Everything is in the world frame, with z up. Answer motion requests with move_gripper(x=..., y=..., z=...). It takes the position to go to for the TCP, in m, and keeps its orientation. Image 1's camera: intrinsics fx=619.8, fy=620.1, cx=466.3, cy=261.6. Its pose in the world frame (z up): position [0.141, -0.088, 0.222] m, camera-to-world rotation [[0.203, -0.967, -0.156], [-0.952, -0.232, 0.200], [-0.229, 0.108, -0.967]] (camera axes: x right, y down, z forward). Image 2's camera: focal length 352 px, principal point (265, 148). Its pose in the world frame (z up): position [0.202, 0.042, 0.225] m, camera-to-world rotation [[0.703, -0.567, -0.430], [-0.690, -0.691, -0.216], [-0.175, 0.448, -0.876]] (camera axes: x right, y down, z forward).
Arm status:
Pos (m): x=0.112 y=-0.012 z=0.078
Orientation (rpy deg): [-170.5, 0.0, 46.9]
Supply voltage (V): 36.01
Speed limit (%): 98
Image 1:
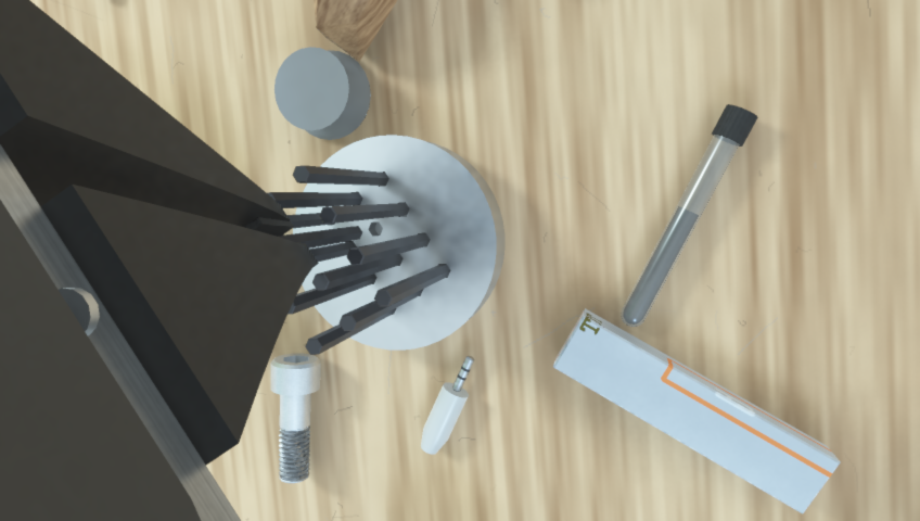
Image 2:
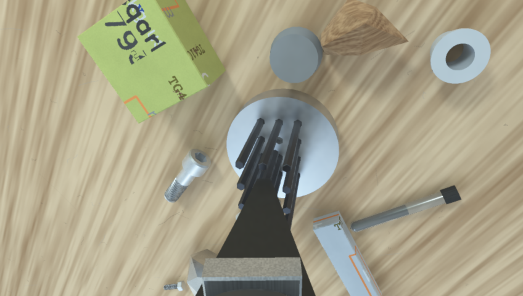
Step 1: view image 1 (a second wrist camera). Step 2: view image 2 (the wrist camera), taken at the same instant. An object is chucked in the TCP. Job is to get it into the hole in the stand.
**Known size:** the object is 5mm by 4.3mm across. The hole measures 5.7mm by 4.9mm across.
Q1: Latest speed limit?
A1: 98%
